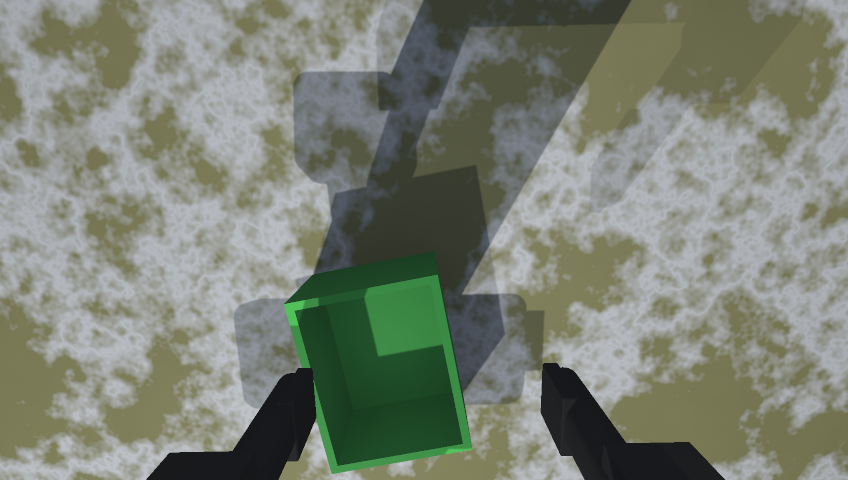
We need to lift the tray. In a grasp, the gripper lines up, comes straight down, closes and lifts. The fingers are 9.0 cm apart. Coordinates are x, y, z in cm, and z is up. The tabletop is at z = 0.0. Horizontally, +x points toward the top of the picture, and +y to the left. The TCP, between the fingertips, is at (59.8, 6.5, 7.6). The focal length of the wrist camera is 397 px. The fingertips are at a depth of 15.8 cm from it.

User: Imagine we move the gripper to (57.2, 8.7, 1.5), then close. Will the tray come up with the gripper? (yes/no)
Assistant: yes

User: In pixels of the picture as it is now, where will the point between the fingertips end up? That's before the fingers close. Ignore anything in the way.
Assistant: (387, 371)

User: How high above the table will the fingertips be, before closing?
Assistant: 1.5 cm

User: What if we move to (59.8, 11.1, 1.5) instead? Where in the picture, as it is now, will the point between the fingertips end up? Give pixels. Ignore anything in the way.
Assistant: (343, 328)

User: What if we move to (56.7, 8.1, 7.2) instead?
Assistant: (390, 453)

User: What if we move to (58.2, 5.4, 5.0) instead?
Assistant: (451, 391)
